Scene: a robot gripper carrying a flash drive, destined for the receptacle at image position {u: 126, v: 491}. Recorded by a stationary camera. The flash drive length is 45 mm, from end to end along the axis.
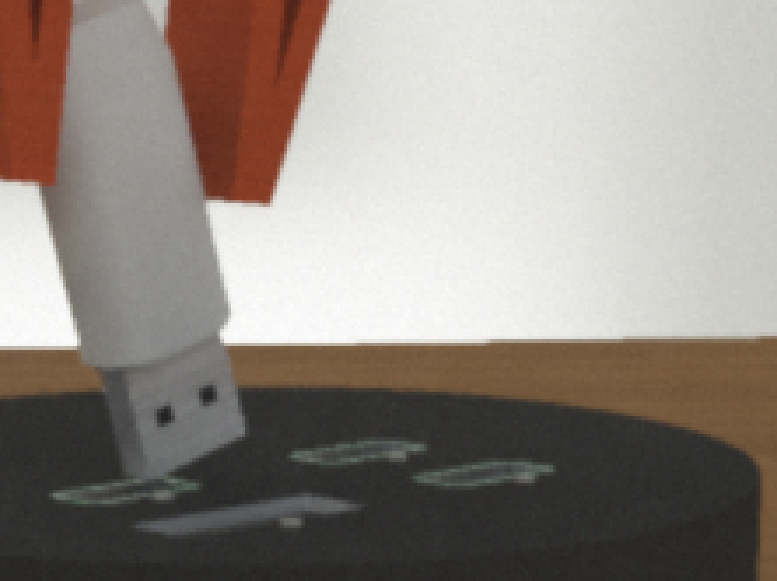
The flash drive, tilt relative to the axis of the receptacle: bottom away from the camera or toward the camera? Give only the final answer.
away

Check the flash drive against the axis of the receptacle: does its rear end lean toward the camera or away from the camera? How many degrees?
11.3 degrees toward

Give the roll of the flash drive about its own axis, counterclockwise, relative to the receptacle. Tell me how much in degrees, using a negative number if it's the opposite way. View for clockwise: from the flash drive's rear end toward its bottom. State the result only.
-6.8

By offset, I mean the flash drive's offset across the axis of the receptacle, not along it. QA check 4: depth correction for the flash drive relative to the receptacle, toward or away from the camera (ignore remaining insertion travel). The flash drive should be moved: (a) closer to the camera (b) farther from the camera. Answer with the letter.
a

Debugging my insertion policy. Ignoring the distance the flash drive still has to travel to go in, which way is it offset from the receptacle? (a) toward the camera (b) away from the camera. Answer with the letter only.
b

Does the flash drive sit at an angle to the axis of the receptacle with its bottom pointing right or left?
right

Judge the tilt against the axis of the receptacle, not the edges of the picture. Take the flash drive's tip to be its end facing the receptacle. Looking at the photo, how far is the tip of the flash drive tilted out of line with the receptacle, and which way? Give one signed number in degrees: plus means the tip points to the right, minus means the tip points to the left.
12.8°

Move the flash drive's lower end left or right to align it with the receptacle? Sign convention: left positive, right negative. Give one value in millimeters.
5.8

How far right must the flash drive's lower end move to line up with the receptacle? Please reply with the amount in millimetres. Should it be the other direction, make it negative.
-5.8

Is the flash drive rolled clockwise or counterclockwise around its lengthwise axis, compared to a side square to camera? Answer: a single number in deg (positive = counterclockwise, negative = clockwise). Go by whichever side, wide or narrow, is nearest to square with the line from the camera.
31.7

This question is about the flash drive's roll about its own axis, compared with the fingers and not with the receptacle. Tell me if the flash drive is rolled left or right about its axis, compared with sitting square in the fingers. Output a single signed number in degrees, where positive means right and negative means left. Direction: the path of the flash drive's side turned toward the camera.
0.6
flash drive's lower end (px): (186, 455)
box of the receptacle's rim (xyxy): [58, 479, 193, 503]
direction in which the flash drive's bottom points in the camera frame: [0.25, 0.89, 0.38]
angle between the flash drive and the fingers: 25.1 degrees
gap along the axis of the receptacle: 2.8 mm
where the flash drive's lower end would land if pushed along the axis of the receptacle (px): (186, 483)
